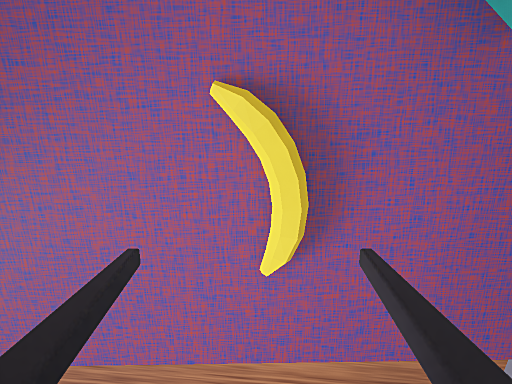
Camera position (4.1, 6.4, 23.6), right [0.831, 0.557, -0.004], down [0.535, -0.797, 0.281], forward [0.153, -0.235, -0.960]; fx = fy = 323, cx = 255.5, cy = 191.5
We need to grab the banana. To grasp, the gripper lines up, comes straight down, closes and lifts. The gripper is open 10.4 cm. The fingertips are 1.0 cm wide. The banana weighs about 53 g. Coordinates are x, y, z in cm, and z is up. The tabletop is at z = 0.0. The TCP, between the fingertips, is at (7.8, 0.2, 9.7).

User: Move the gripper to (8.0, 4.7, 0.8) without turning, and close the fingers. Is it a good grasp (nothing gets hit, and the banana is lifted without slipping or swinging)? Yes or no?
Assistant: Yes

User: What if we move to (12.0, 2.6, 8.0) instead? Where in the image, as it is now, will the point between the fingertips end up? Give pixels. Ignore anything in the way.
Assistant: (341, 246)

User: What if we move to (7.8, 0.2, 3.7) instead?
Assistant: (251, 212)

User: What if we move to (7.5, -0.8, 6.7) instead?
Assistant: (236, 241)

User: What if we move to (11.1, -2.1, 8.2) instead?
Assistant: (276, 304)
